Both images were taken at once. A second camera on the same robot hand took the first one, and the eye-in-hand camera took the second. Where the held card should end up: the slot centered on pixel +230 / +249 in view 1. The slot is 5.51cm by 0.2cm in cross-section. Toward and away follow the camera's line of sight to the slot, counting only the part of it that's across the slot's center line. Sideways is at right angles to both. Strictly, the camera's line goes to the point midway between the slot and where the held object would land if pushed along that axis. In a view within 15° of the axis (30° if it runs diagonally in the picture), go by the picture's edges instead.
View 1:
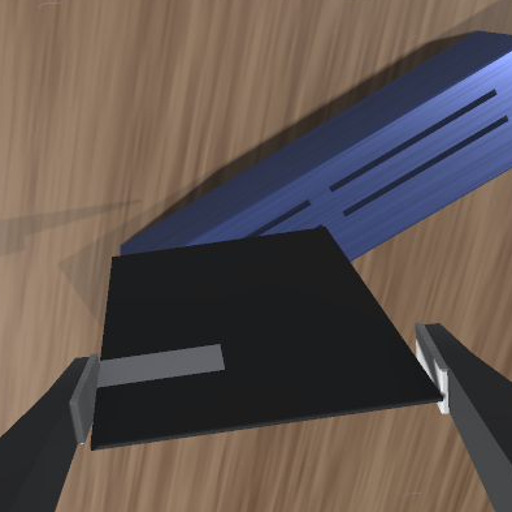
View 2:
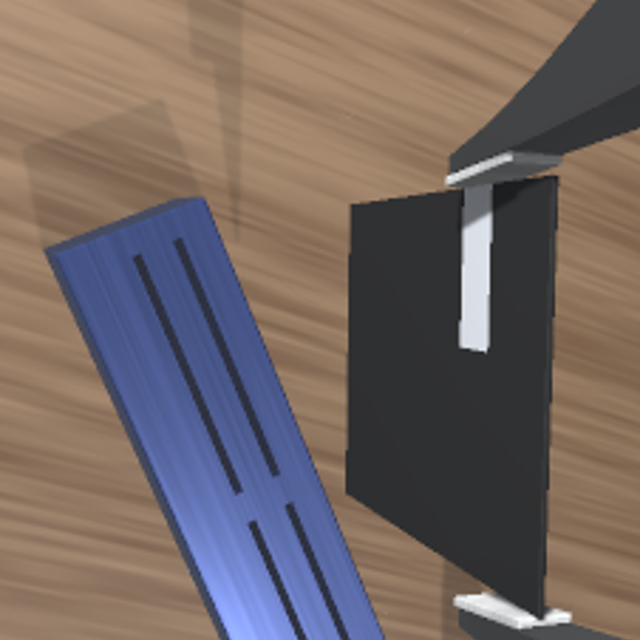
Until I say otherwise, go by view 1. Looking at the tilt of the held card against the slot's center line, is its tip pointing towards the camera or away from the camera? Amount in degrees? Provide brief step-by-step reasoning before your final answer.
Tip at (219, 243)
50 mm back along its center line: (240, 325)
If it were straight, that would be at (250, 320)
The difference has a component of 1.3 px away from the camera
At about 4.74 px/mm, that's 1.3 / 4.74 = 0.3 mm
Its back end leans asin(0.3 / 50) = 0° that way
So: 0 degrees
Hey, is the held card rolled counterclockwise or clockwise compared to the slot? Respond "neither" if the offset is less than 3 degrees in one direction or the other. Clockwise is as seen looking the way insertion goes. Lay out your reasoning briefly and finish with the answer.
Across its tip, its midline runs from (117, 257) to (320, 228)
Matched to the slot, that would run from (132, 293) to (308, 191)
So it's rolled about 23° clockwise
So: clockwise
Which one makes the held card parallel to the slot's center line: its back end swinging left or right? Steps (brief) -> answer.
Tip at (219, 243)
50 mm back along its center line: (240, 325)
If it were straight, that would be at (250, 320)
The difference has a component of 10.4 px left
At about 5.19 px/mm, that's 10.4 / 5.19 = 2.0 mm
Its back end leans asin(2.0 / 50) = 2° that way, so its tip points right
So: right
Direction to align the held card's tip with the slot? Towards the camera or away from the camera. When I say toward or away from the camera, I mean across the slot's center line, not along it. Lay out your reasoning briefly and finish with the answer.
View 1: tip at (219, 243), slot at (230, 249)
View 2: tip at (349, 350), slot at (228, 361)
Let g be the gap along the axis, d the offset away from view 1's camera, and s the offset to the right in view 1
s ≈ -2.3 mm
In view 1 it looks -2.5 mm out along the axis: 0.33 g + 0.94 d + 0.01 s = -2.5
In view 2 it looks 18.2 mm out along the axis: 0.23 g - 0.69 d + 0.69 s = 18.2
Solving: g = 38.1 mm, d = -16.0 mm
So: away
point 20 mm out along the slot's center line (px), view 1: (239, 271)
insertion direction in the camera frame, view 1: [-0.08, -0.33, 0.94]
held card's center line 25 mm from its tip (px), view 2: (391, 361)
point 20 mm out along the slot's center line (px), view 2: (248, 373)
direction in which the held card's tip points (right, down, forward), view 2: [-0.36, -0.11, 0.93]
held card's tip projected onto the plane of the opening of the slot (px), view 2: (297, 331)
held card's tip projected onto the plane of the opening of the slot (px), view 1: (203, 204)
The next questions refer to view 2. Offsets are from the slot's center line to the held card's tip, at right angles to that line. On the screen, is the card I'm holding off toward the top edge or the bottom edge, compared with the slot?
top
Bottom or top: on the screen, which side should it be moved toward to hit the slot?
bottom
